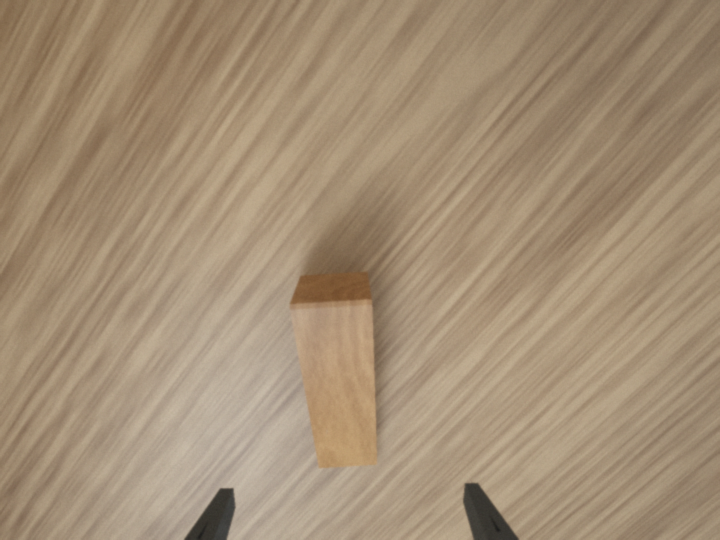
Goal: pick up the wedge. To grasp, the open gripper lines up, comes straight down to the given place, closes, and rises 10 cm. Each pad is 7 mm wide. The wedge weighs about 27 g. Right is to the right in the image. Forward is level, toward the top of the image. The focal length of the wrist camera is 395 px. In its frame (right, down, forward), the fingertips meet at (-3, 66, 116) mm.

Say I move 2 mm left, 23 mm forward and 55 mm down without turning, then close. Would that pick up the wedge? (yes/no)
yes
